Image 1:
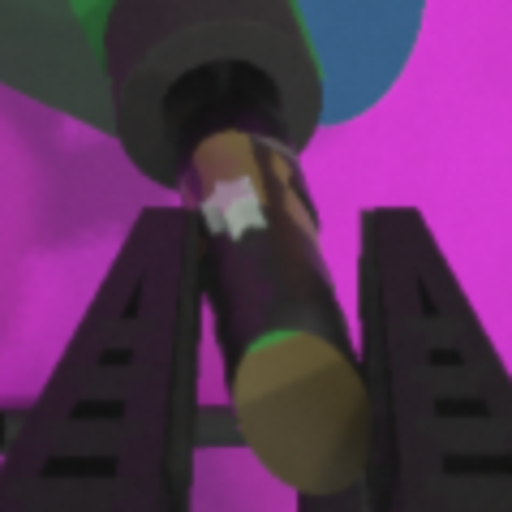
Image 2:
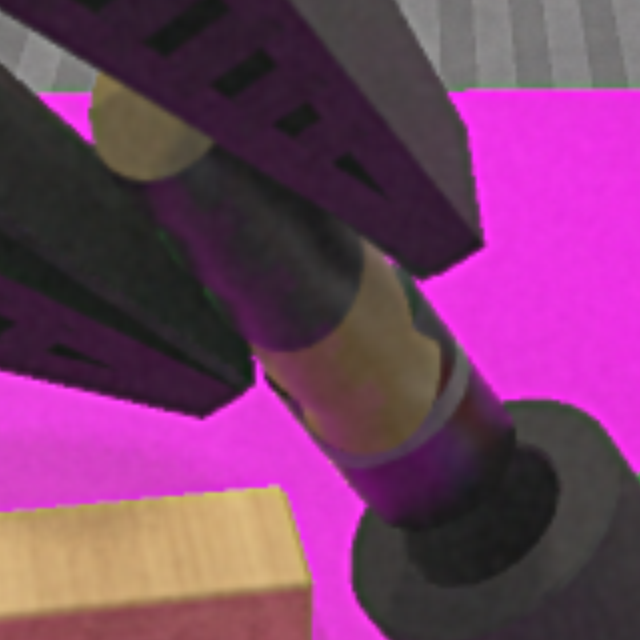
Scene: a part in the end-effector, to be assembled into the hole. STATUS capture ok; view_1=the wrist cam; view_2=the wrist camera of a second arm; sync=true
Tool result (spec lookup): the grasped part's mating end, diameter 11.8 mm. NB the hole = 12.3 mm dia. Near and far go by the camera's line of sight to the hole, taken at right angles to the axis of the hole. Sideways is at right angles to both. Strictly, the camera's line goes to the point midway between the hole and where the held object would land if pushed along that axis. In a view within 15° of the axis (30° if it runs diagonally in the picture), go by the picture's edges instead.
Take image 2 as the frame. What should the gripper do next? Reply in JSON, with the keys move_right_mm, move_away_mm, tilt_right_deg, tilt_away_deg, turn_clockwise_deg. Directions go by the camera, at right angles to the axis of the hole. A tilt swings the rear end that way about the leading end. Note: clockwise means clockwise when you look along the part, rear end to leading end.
{"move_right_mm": 0.0, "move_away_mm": 0.0, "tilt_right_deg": 0, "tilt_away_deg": 0, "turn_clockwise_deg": 0}
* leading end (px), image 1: [230, 143]
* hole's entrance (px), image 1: [221, 112]
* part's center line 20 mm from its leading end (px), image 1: [266, 275]
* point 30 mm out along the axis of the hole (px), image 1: [276, 310]
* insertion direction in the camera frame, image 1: [-0.20, -0.42, 0.89]
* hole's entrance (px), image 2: [478, 512]
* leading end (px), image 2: [442, 465]
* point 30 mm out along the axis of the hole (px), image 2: [260, 226]
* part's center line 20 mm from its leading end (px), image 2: [297, 274]
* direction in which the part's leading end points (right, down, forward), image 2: [0.48, 0.65, 0.59]
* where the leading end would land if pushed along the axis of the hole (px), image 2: [478, 512]
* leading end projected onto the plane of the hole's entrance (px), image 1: [221, 112]
